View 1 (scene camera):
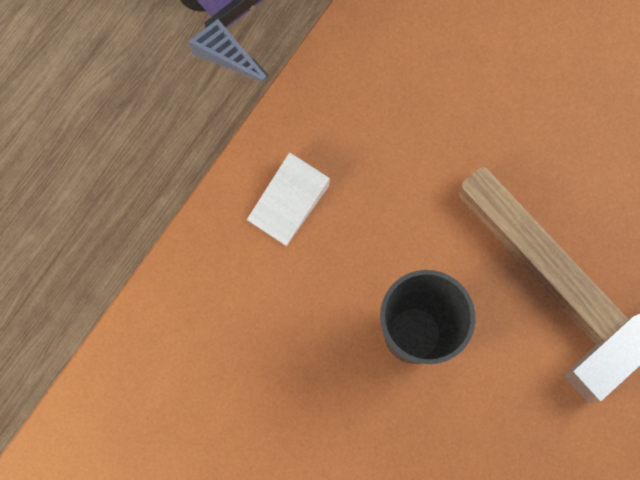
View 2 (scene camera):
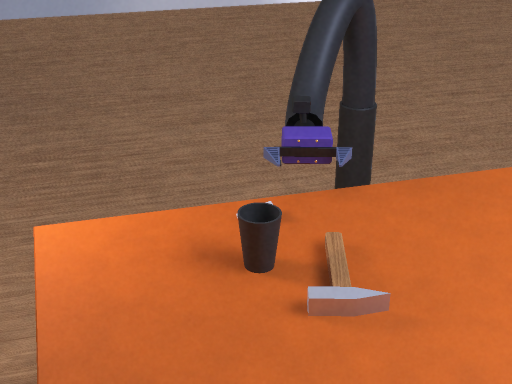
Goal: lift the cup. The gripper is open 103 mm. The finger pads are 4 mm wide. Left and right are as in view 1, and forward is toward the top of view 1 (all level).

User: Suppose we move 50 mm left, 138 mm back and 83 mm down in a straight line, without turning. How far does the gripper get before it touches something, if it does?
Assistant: About 84 mm
